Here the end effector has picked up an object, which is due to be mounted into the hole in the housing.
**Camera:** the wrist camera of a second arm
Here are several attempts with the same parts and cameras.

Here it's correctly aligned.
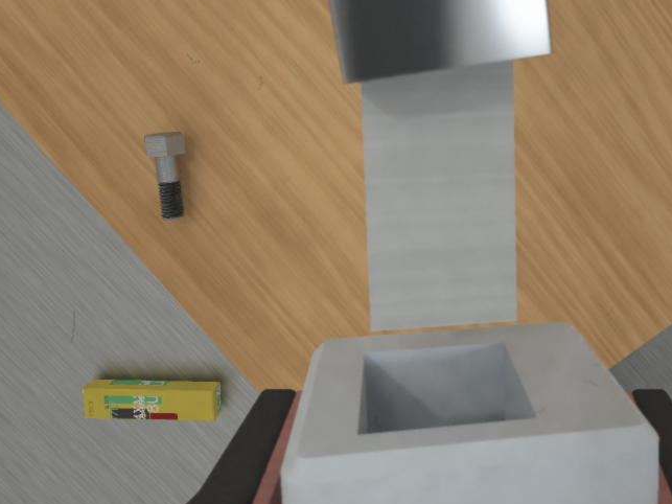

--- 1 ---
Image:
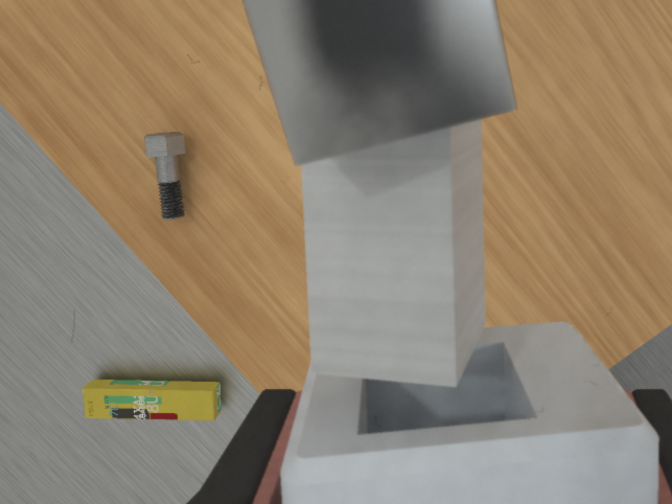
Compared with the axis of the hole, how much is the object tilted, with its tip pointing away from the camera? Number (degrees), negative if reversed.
0
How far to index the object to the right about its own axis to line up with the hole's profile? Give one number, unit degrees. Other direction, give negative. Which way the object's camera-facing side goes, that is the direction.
20
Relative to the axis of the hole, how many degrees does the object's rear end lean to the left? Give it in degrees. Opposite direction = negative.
0

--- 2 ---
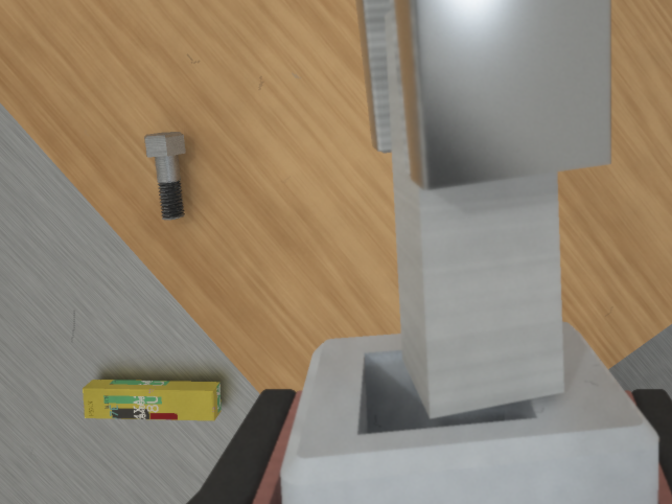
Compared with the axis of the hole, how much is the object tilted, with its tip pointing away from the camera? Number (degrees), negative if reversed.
-2
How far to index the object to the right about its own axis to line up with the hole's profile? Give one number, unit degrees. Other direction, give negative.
-9
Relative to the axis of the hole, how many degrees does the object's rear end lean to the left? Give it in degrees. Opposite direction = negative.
1

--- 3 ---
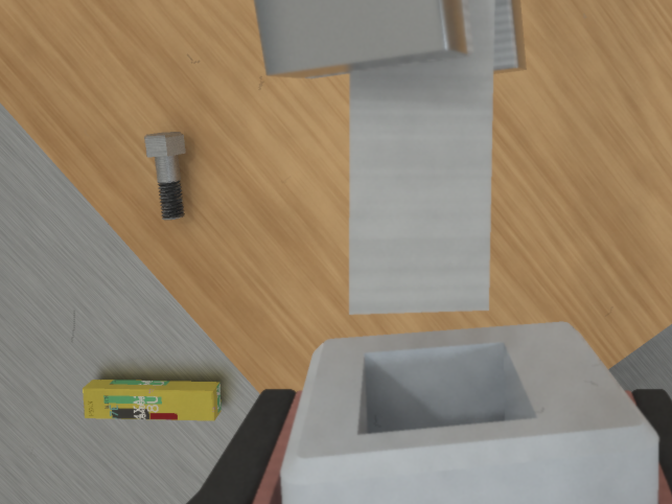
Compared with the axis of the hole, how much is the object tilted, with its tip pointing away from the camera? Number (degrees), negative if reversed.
-2
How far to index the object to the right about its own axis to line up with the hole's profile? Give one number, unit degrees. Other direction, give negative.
0
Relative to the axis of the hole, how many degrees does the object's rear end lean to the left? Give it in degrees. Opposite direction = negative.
-2

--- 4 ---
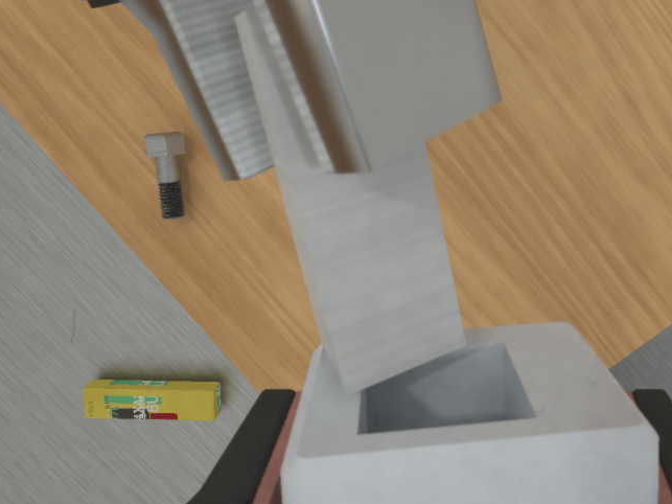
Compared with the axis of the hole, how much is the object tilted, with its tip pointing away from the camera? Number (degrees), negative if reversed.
7
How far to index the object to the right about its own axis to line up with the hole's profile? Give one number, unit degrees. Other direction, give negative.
-17
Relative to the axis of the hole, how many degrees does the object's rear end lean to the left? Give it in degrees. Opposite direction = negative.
10

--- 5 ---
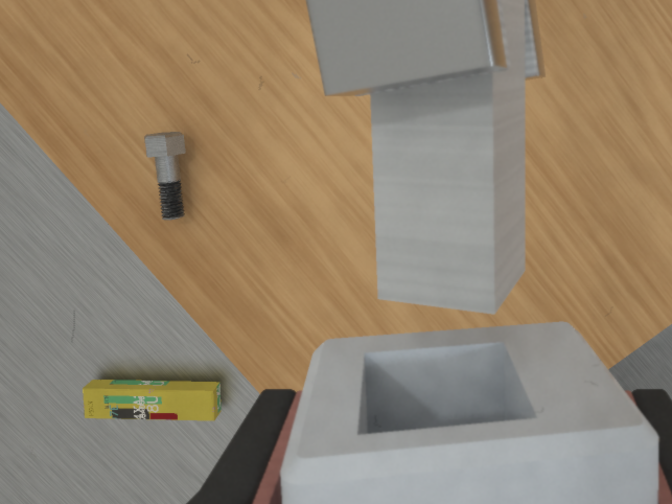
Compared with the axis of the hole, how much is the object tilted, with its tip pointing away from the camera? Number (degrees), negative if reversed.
2
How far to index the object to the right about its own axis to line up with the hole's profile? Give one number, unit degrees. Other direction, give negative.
27
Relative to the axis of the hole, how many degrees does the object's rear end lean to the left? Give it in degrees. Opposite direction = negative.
0

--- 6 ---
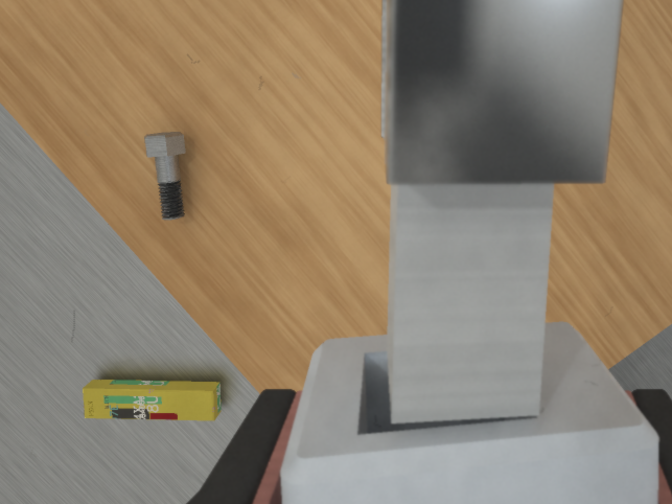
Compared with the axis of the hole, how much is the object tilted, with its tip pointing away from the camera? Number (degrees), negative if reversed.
3
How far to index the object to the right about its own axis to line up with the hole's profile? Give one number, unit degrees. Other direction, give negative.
-2
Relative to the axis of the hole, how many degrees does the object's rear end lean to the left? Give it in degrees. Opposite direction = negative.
-4

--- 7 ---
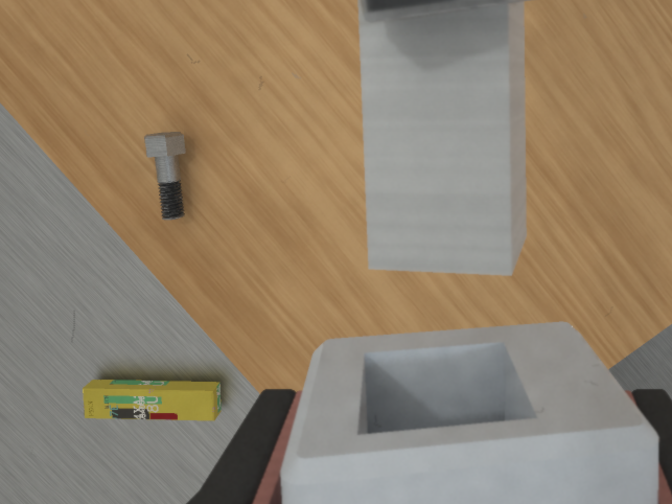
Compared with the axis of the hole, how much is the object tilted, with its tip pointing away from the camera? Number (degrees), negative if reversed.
0
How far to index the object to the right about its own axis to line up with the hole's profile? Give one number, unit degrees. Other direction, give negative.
19
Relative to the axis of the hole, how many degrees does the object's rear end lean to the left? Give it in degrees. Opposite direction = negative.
0
